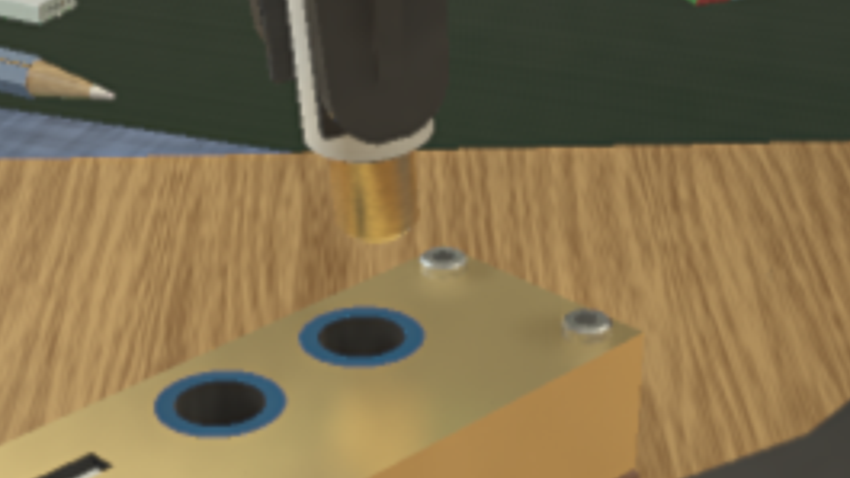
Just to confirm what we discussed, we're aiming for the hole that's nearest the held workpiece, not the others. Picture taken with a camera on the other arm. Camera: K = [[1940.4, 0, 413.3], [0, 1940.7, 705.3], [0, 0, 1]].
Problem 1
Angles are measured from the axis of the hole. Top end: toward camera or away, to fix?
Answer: away
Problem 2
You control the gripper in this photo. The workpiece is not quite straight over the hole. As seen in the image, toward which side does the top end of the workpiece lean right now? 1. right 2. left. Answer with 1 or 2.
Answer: 2
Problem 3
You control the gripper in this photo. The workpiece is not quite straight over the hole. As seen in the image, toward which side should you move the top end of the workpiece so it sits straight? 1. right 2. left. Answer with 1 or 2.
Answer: 1
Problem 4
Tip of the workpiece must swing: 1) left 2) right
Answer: 1
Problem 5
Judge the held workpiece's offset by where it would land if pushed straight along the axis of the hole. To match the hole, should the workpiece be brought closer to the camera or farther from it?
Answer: Closer
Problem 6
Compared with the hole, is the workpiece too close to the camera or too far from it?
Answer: Too far
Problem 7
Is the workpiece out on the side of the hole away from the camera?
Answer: Yes
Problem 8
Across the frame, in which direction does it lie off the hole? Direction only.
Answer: right
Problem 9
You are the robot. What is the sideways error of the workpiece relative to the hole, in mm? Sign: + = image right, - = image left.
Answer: +2.7 mm
